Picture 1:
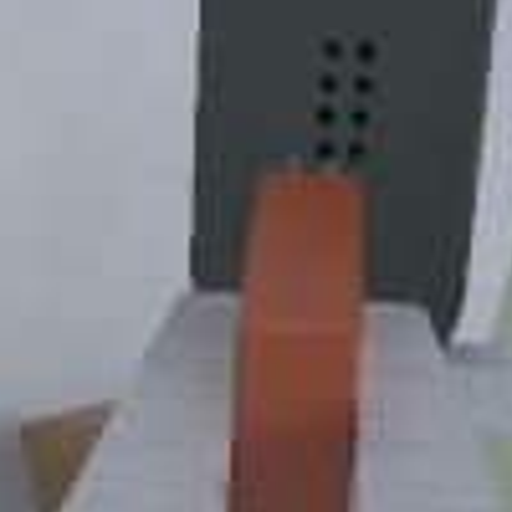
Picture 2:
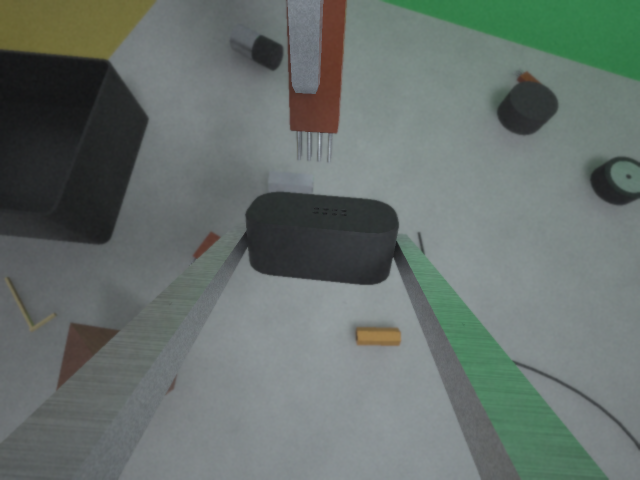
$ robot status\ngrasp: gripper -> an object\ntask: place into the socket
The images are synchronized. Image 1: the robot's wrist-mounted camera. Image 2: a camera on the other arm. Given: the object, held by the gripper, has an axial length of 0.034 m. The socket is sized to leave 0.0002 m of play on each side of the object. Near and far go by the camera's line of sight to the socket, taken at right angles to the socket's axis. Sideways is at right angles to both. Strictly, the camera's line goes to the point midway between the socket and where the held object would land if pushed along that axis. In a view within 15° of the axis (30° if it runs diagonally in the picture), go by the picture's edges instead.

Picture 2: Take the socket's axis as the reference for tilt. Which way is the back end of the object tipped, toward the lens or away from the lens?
Toward the lens
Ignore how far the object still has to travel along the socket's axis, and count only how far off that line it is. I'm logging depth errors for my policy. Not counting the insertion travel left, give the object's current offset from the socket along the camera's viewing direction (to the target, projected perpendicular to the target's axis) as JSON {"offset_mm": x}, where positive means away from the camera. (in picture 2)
{"offset_mm": 1.0}
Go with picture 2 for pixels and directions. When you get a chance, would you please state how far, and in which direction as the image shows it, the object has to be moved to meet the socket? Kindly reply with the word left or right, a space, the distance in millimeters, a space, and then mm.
right 4.8 mm
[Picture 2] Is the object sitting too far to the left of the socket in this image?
Yes
